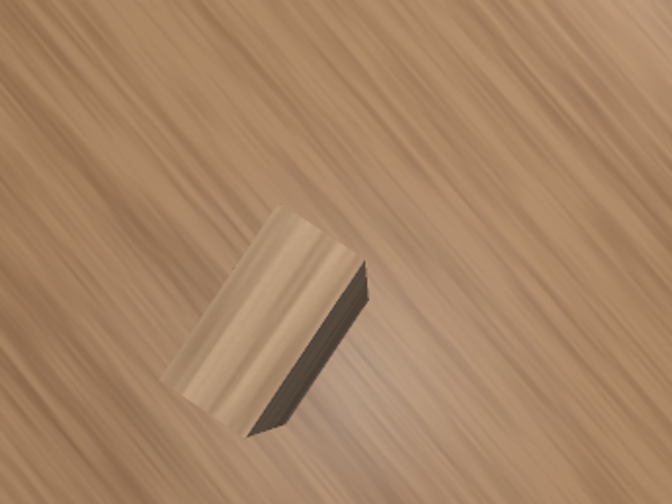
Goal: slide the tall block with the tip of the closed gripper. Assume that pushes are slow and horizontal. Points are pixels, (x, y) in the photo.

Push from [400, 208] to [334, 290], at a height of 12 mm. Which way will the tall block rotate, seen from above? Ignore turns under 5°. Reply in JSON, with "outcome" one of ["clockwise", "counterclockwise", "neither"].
{"outcome": "neither"}
